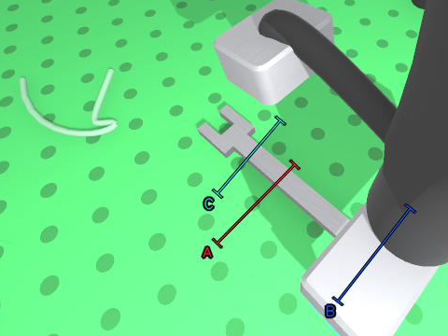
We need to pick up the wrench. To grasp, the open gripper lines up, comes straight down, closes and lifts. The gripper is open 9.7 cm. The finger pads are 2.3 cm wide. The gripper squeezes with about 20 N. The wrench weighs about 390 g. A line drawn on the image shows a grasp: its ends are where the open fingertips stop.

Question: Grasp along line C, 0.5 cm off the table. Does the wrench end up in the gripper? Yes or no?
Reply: Yes
